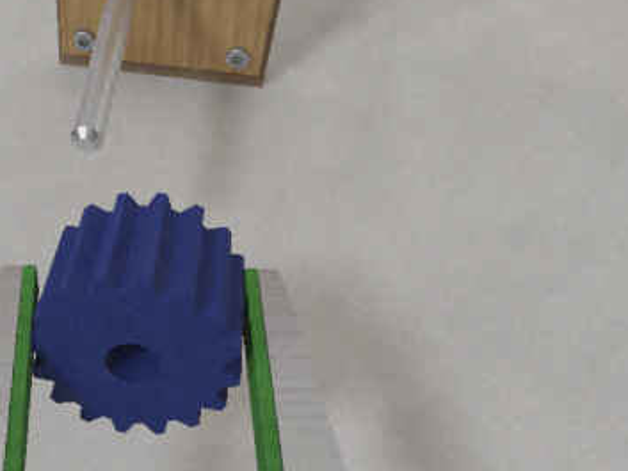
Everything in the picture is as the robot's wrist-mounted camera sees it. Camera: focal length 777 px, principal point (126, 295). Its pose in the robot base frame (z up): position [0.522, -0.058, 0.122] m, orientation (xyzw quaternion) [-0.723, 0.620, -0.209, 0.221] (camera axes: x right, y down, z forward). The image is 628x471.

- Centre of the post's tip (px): (85, 145)
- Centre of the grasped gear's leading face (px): (149, 272)
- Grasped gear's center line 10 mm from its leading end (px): (139, 327)
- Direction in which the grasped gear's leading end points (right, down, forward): [0.14, -0.64, 0.75]
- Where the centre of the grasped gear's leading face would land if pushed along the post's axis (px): (172, 130)
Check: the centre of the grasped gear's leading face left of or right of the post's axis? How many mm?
11.9 mm right
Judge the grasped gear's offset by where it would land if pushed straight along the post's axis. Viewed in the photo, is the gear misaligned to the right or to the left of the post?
Right
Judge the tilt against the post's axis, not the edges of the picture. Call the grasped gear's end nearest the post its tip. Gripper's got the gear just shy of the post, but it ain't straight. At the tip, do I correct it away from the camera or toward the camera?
Toward
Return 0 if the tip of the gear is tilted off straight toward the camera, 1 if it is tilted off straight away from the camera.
1
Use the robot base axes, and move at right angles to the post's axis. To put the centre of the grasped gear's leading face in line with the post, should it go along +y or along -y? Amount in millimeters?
12.6 mm +y
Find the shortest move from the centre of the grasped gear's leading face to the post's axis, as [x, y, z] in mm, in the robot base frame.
[0.0, 12.6, -4.9]
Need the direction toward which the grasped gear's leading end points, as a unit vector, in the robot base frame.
[0.97, -0.01, -0.24]
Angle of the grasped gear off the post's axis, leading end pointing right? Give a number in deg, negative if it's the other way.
2
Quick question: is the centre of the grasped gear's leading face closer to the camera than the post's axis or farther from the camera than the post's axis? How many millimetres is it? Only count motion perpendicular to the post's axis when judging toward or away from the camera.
6.4 mm closer
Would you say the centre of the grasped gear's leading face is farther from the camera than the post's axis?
No
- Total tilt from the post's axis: 14°
